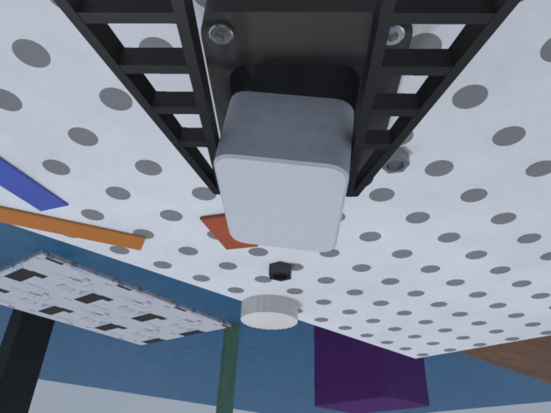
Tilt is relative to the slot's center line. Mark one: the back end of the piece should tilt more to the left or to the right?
right

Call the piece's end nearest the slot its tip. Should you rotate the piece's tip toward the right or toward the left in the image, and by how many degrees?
Toward the left, 6°

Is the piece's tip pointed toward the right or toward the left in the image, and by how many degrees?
Toward the right, 6°
